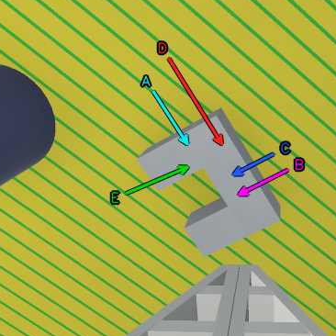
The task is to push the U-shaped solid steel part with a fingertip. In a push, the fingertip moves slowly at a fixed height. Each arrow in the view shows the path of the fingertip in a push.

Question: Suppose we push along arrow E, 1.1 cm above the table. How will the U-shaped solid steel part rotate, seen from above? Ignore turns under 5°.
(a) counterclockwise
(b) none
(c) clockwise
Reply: c
